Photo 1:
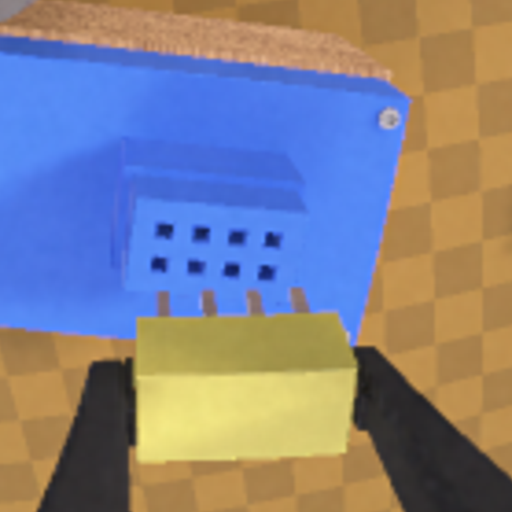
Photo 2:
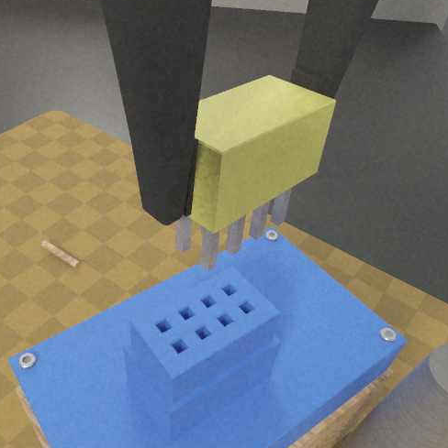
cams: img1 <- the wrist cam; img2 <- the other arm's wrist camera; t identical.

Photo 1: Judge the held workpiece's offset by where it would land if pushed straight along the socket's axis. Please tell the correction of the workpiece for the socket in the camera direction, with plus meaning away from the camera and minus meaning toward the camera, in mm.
+3.6 mm

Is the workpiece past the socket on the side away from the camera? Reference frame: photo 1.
No

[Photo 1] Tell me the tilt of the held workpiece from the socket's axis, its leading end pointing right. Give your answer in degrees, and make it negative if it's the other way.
4

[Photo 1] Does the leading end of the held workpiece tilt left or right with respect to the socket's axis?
right

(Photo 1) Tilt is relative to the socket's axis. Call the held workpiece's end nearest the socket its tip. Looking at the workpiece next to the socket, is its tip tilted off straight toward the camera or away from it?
Its tip is tilted off toward the camera.

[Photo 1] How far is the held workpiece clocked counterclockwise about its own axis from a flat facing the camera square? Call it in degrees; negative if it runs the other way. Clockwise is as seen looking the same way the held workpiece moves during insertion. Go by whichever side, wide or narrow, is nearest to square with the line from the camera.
-9

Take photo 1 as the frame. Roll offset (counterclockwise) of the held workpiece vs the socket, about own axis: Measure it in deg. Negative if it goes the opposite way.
8
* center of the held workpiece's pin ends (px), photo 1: (229, 314)
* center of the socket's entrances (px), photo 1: (216, 253)
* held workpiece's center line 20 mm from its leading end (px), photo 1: (239, 377)
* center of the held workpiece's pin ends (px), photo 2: (231, 234)
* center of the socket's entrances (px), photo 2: (206, 315)
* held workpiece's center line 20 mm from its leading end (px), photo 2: (242, 158)
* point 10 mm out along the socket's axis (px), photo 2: (208, 294)
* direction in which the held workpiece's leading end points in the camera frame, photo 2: [-0.03, 0.74, 0.67]
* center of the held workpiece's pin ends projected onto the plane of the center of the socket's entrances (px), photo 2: (219, 318)
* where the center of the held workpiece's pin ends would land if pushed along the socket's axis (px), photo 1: (207, 240)

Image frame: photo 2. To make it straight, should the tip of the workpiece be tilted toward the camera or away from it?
The tip should be tilted 4° away from the camera.

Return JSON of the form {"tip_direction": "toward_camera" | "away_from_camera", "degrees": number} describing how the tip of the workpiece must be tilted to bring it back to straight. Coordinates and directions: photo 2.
{"tip_direction": "away_from_camera", "degrees": 4}
